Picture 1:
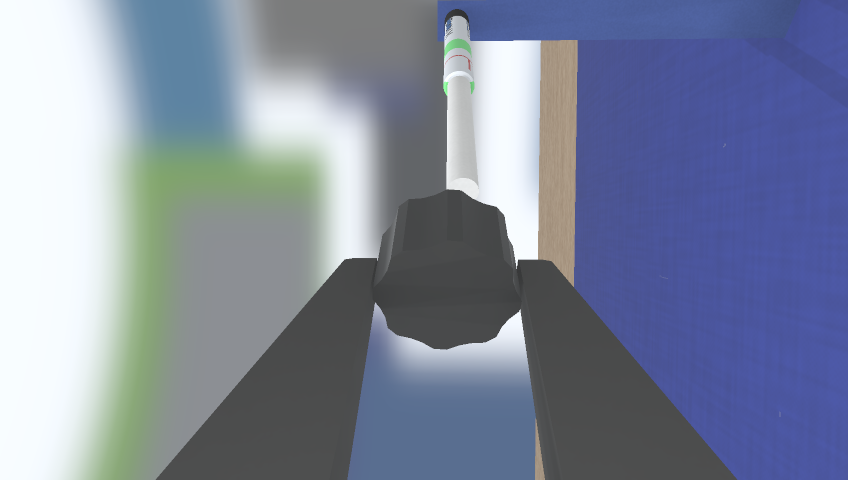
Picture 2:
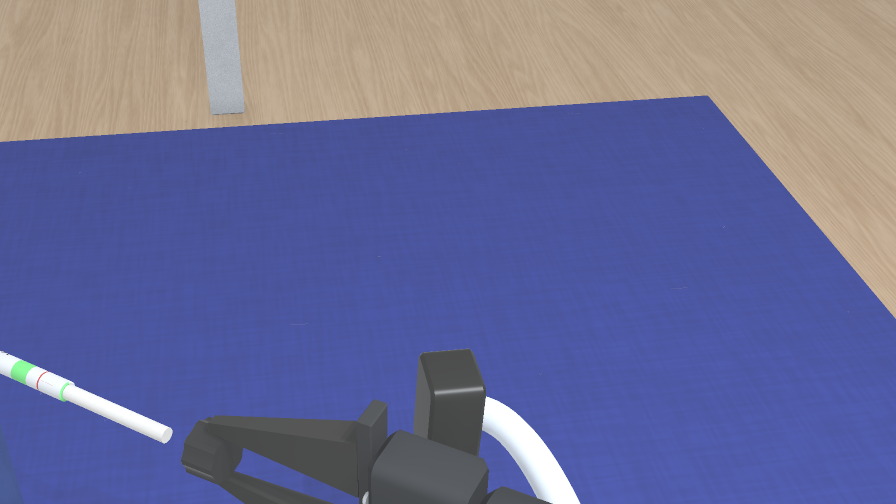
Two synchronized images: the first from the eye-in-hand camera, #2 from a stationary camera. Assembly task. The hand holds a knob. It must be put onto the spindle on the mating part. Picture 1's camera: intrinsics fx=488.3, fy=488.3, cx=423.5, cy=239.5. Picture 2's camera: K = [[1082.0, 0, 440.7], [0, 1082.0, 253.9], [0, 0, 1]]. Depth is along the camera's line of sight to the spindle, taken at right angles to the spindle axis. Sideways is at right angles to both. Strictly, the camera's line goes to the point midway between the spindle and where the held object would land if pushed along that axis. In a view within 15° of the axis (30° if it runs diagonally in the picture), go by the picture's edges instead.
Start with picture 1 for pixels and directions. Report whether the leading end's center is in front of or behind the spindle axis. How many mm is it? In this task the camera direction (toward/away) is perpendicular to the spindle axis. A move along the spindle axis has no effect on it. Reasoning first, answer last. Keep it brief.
Picture 1: leading end at (447, 244), spindle at (462, 191)
Picture 2: leading end at (198, 444), spindle at (167, 435)
Let g be the gap along the axis, d the offset away from picture 1's camera, and s the offset to the right in picture 1
s ≈ -3.2 mm
In picture 1 it looks 9.4 mm out along the axis: 0.56 g + 0.83 d + 0.02 s = 9.4
In picture 2 it looks 12.9 mm out along the axis: 0.85 g - 0.3 d + 0.43 s = 12.9
Solving: g = 16.8 mm, d = 0.1 mm
=> 0.1 mm behind

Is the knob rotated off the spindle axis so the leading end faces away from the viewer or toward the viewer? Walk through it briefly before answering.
If it were straight, the knob would be seen about 40° from end-on
It's seen about 37° from end-on
Its back end leans 40 - 37 = 3° toward the viewer, so its leading end points away from the viewer
=> away

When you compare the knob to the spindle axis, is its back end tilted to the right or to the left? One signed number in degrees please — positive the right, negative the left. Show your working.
Leading end at (447, 244)
10 mm back along its center line: (446, 281)
If it were straight, that would be at (446, 283)
The difference has a component of 0.1 px to the right
At about 6.02 px/mm, that's 0.1 / 6.02 = 0.0 mm
Its back end leans asin(0.0 / 10) = 0° that way
=> 0

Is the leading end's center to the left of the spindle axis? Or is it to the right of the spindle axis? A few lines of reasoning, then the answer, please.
Leading end at (447, 244), spindle at (462, 191)
Gap along the axis ≈ 16.8 mm
Pushed straight on, it lands at (447, 192)
Its miss has a component of 15.2 px to the left
Scale that way ≈ 4.81 px/mm
Offset = 15.2 / 4.81 = 3.2 mm
=> left
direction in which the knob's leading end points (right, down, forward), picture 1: [0.04, -0.60, 0.80]
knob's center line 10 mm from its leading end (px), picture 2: (219, 452)
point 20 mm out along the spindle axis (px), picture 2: (205, 452)
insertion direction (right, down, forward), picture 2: [-0.88, -0.29, 0.38]
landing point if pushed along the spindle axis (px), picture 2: (165, 430)

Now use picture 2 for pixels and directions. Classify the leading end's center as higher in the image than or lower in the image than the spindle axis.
higher

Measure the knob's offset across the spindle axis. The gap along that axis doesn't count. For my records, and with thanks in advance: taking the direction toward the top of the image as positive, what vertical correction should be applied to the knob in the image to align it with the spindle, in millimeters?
-1.8 mm
